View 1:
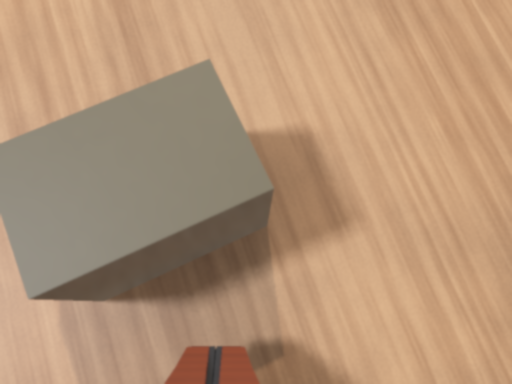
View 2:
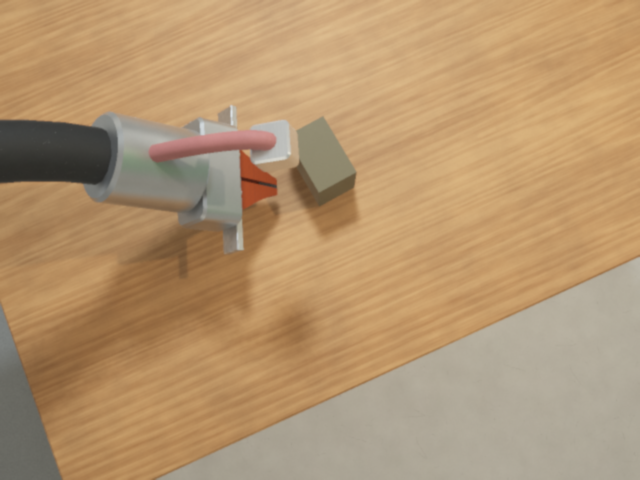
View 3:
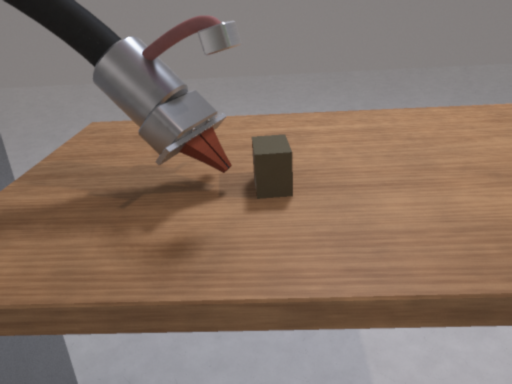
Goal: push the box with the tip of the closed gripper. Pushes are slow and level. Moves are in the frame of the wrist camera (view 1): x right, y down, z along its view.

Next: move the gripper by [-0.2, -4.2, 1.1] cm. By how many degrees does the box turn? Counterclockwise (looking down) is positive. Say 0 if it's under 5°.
21

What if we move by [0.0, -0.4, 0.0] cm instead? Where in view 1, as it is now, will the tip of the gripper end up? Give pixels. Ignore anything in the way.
[216, 334]

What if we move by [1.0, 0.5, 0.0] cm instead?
[254, 367]

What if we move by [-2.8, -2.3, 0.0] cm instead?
[115, 267]

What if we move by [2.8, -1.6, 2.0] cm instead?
[308, 279]
